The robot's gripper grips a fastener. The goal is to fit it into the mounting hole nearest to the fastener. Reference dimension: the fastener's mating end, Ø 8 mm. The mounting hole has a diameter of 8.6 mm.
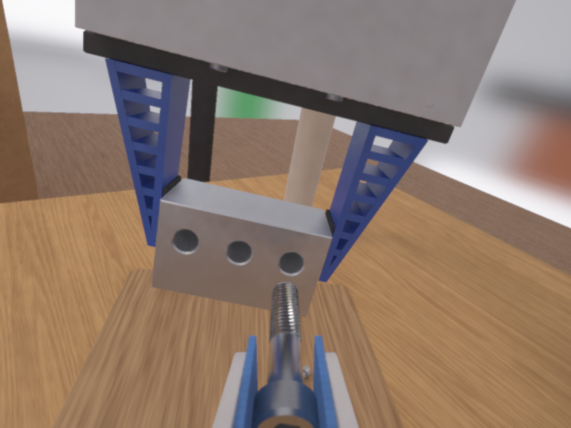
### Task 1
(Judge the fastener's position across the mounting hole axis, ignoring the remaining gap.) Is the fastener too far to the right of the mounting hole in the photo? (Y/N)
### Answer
N
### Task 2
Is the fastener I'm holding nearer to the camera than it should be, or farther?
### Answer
It's nearer than it should be.
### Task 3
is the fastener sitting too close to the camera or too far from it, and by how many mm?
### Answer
too close to the camera, 0.6 mm
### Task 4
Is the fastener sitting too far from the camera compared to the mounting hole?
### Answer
No
